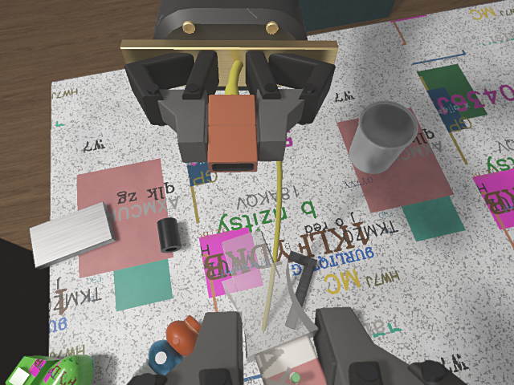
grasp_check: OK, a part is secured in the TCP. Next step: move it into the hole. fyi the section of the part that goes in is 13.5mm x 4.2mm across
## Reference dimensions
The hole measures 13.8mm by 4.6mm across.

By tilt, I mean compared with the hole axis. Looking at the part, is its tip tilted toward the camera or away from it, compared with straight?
away
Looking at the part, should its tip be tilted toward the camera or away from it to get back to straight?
toward
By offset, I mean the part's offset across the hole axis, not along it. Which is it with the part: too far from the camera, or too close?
Too close to the camera, 2.3 mm.
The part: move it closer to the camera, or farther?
Farther
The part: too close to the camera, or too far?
Too close
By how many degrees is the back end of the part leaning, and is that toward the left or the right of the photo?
17°, toward the right.
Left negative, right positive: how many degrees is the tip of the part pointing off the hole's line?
-17°
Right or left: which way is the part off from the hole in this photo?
It's off to the right.
